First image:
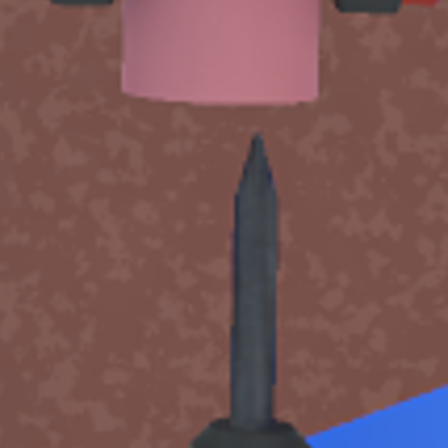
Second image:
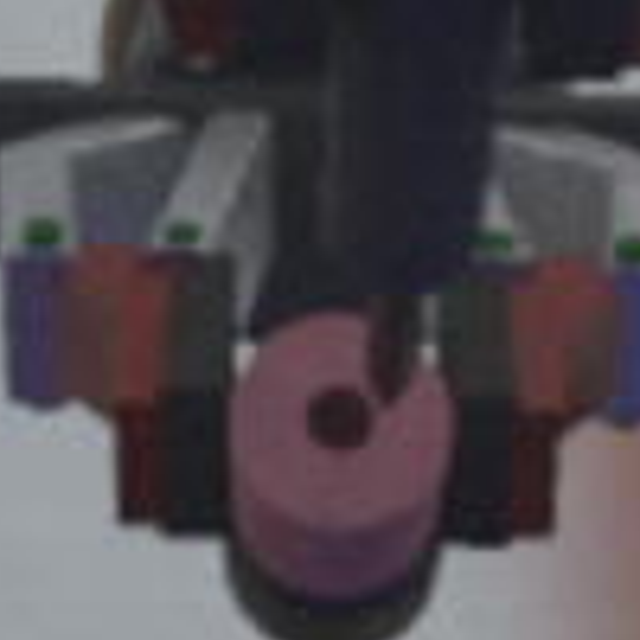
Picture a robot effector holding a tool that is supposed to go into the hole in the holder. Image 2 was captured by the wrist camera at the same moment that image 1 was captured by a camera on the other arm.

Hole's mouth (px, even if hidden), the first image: (219, 93)
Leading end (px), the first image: (257, 132)
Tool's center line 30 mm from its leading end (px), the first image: (251, 434)
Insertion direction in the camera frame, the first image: [0.03, -1.00, 0.01]
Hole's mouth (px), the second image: (340, 418)
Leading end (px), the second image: (387, 407)
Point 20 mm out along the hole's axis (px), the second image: (346, 333)
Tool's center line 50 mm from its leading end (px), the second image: (414, 90)
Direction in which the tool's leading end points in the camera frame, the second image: [-0.01, 0.63, 0.77]
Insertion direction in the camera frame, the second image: [0.00, 0.55, 0.83]
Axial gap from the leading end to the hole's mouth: 4.0 mm
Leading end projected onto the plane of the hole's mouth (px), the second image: (385, 423)
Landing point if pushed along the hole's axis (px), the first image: (258, 93)
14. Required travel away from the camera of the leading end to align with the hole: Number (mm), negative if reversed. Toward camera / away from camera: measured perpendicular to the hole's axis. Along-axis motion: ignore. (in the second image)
0.0
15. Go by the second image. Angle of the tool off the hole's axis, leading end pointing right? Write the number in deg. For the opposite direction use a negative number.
+1
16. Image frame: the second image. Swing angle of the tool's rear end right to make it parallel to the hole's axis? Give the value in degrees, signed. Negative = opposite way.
+1
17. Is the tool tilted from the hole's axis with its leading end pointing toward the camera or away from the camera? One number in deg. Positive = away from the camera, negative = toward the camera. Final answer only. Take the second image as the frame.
-6
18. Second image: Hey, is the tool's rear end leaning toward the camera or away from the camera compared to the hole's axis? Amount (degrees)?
Away, 6°
